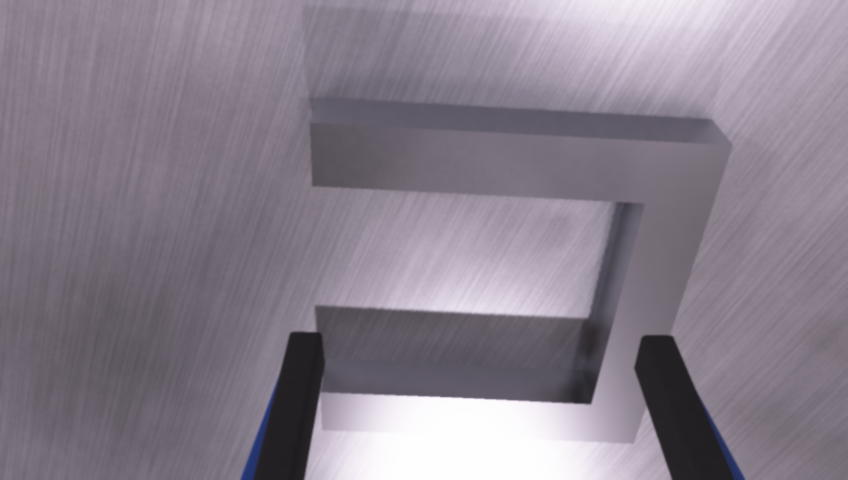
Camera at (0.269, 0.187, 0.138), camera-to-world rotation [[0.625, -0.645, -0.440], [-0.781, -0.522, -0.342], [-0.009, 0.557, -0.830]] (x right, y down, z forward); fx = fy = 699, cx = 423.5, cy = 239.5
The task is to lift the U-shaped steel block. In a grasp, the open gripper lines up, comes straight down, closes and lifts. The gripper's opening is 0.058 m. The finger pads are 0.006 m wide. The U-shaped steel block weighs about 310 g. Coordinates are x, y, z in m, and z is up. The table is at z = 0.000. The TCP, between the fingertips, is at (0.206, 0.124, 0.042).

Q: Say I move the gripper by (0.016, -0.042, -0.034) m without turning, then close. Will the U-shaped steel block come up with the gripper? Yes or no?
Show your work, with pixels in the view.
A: Open fingertips: (527, 294) and (772, 296)
Their height above the table: 0.008 m
Way in: clear.
The fingers overlap it by 0.005 m from their tips.
Width at the pads: 0.014 m
Once gripped, the pads press on it head-on.
Weight: about 310 g
Center of mass: (533, 293), 0.026 m horizontally from the middle of where it's gripped
The pads can hold that.
Answer: Yes

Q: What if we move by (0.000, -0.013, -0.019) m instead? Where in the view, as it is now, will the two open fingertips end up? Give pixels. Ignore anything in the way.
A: (385, 319) and (656, 321)

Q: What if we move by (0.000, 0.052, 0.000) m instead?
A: (56, 197) and (418, 200)
